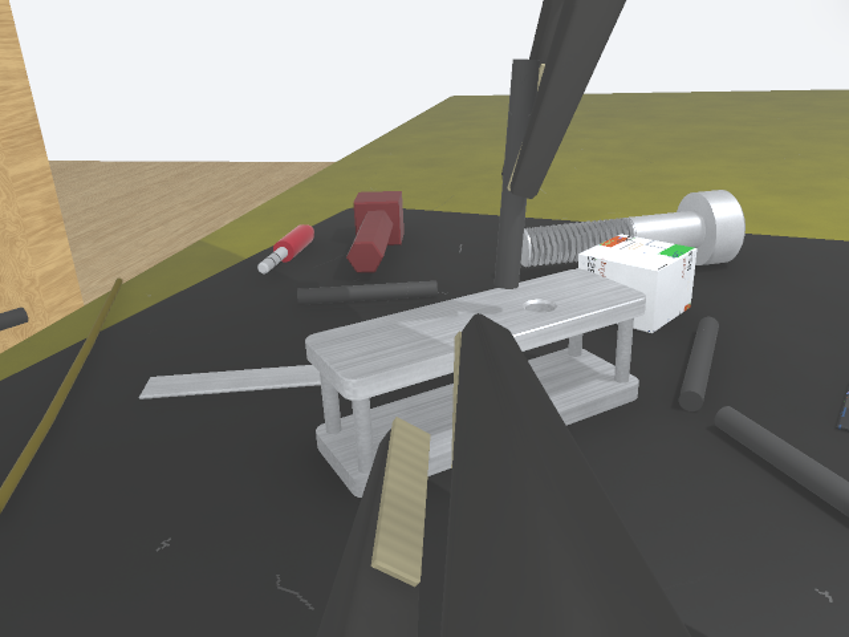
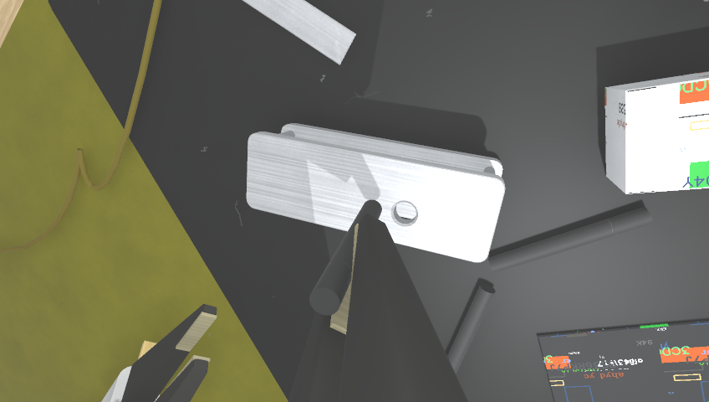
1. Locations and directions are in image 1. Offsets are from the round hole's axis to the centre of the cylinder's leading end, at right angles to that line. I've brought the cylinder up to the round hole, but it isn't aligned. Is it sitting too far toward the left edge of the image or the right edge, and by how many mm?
The left edge, 10.8 mm

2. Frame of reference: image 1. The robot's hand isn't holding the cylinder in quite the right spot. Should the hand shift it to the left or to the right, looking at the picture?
It should shift it to the right.

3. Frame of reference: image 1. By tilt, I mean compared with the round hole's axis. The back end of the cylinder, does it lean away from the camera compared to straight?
Yes

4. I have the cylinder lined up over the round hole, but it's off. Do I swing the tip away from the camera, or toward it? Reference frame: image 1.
Away from the camera.

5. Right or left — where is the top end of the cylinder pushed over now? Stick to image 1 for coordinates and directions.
It is pushed over to the right.

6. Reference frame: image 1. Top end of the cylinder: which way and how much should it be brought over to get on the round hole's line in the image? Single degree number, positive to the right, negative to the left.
-5°

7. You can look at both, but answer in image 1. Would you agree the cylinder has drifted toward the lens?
Yes

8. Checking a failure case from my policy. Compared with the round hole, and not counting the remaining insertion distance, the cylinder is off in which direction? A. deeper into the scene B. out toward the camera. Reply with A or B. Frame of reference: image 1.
B

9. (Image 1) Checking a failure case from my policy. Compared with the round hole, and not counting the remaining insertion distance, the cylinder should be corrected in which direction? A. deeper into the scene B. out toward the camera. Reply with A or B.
A
